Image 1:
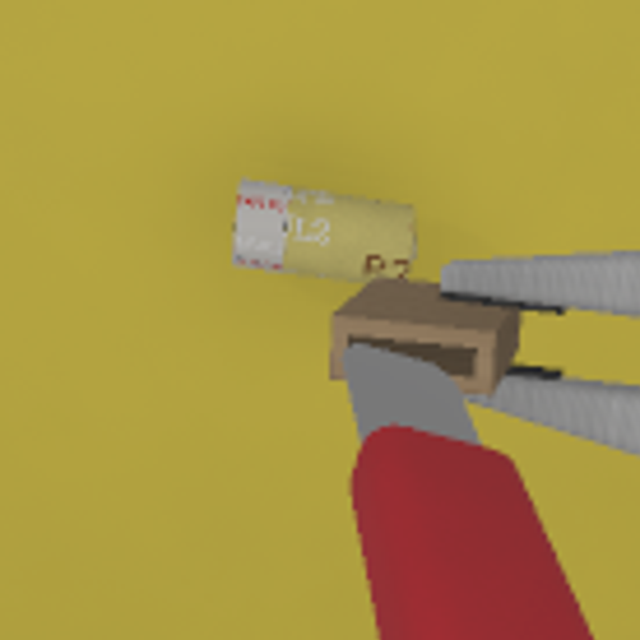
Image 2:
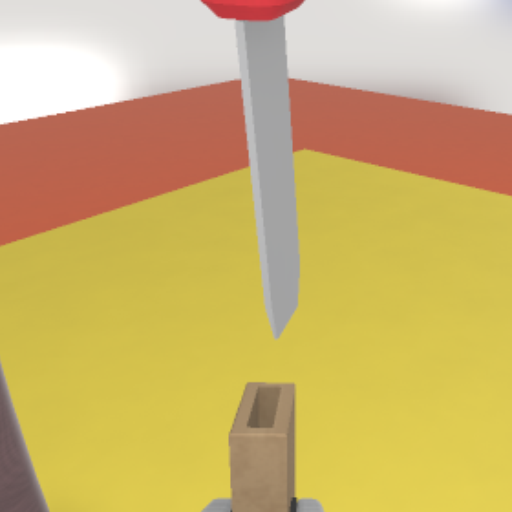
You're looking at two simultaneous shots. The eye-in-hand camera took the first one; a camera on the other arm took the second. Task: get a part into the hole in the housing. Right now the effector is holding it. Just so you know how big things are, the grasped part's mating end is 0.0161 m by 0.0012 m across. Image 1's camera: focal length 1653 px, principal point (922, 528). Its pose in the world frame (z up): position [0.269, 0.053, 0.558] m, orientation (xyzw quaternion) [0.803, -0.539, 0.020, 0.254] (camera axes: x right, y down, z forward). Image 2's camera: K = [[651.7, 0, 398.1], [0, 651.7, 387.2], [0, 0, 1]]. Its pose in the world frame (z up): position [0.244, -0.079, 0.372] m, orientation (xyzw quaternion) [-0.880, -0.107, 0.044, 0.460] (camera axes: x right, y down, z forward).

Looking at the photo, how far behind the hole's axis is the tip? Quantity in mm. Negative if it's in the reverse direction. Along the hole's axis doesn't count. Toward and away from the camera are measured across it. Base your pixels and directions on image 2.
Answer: -0.8
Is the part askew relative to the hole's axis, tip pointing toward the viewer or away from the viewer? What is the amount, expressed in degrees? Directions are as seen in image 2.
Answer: 16° away
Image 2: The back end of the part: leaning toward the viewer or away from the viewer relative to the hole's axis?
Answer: toward
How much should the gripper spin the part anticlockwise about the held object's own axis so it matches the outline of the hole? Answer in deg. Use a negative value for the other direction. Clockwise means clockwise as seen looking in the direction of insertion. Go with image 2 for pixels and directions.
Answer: 15
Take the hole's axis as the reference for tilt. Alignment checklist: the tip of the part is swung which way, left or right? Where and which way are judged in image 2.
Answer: right
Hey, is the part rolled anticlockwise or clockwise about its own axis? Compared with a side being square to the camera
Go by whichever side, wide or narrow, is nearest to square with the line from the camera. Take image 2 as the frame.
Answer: clockwise
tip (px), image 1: (394, 355)
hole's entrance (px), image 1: (412, 356)
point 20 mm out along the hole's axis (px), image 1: (387, 386)
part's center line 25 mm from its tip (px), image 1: (411, 407)
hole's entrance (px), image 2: (265, 405)
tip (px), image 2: (286, 322)
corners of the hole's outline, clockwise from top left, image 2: (258, 386), (281, 387), (273, 427), (246, 427)
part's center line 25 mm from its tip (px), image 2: (275, 195)
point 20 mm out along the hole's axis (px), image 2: (263, 309)
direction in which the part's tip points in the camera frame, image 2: [-0.04, 0.78, 0.62]
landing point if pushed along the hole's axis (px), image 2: (286, 407)
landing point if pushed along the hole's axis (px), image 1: (416, 330)
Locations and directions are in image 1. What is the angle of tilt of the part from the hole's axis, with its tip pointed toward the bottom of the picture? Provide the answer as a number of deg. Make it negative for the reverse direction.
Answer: -5
